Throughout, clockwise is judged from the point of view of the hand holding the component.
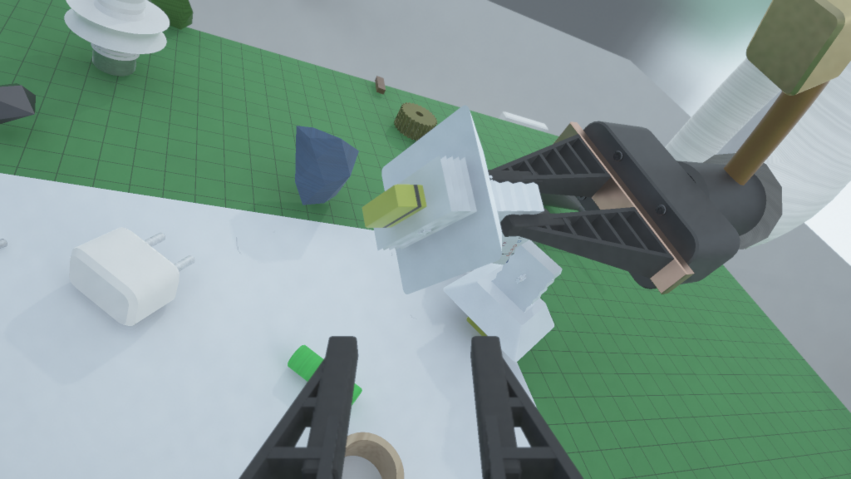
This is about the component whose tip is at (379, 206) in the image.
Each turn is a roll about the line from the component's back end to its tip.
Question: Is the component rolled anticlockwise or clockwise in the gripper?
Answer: anticlockwise
